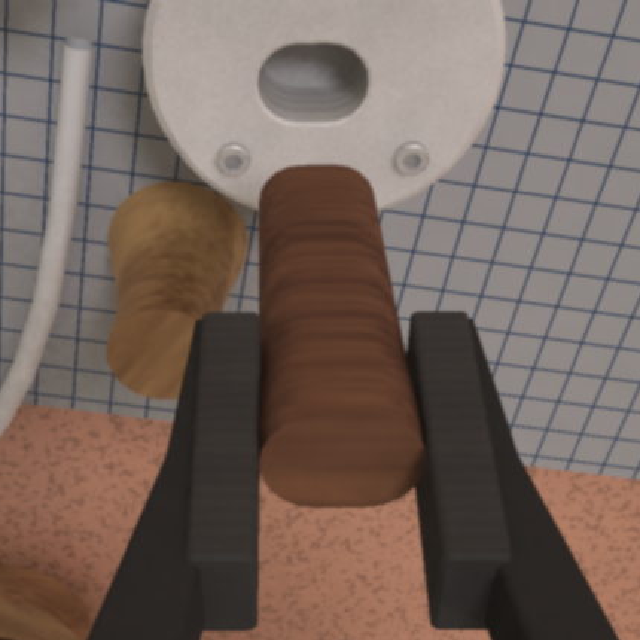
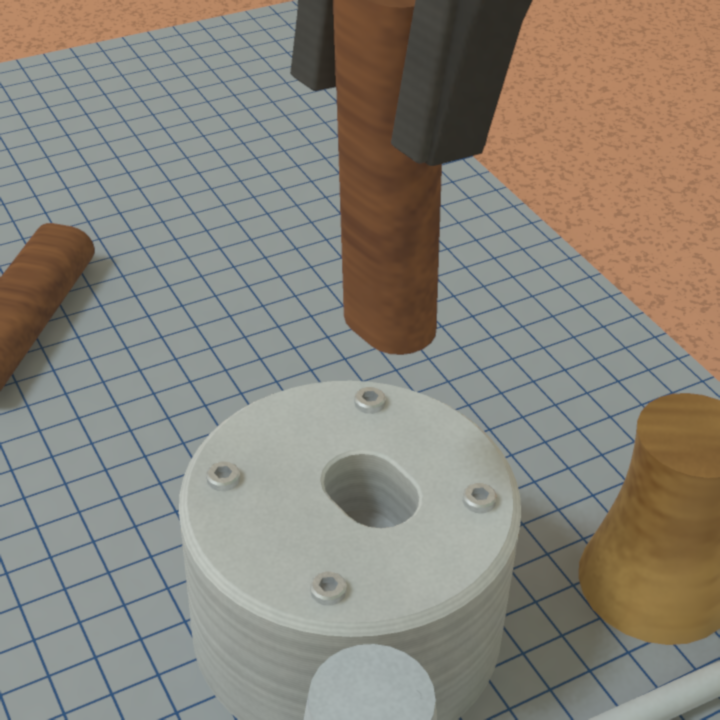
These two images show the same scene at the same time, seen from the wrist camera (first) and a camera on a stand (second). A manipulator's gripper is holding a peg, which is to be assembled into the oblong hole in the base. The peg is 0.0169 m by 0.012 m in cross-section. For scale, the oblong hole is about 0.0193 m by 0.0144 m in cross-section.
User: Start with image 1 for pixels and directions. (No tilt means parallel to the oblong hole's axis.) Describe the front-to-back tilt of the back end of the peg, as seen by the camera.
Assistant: Leaning toward the camera

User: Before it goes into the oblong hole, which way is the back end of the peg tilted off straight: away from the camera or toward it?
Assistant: The back end is tilted 2° toward the camera.

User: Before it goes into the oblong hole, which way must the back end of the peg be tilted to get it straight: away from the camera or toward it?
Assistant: The back end must be tilted 2° away from the camera.

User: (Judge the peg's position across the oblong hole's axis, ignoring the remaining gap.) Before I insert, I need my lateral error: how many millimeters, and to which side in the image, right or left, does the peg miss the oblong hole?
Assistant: 0.7 mm, left

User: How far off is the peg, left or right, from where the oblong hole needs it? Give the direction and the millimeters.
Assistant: 0.7 mm left

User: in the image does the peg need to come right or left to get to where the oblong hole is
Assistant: right

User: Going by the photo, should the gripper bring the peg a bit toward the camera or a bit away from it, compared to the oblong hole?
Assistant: A bit toward the camera, 1.9 mm.
